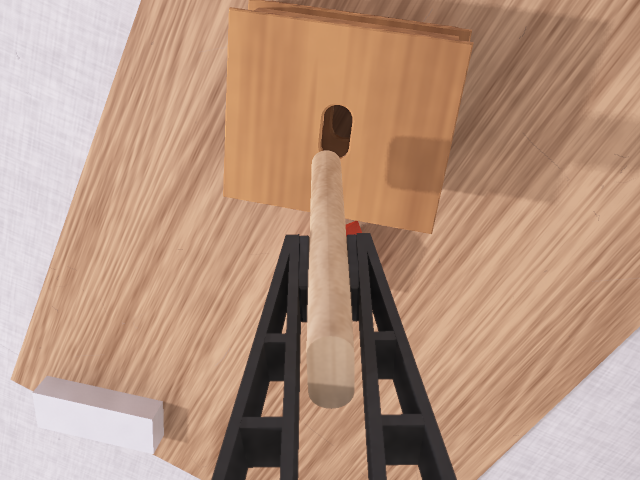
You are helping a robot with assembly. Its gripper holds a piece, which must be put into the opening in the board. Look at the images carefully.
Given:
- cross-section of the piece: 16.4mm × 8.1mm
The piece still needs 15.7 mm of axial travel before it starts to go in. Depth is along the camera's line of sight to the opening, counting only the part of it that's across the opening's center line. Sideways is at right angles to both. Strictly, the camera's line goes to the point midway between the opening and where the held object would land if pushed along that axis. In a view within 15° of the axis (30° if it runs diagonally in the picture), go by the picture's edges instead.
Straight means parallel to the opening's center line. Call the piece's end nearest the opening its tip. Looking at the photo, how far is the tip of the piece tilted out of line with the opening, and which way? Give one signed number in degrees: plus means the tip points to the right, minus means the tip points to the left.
-11°

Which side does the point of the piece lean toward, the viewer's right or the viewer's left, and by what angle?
The viewer's left, 11°

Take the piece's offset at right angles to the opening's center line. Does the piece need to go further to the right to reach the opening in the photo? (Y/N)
N

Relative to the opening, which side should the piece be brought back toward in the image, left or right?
Left

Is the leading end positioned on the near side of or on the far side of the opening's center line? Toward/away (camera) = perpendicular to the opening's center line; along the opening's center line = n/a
Far side

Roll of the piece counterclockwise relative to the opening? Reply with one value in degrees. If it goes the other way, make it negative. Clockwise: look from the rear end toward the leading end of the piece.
7
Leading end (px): (326, 177)
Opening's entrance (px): (335, 133)
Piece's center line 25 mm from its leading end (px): (327, 220)
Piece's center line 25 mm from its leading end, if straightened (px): (308, 216)
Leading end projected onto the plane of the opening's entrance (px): (336, 158)
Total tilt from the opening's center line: 11°
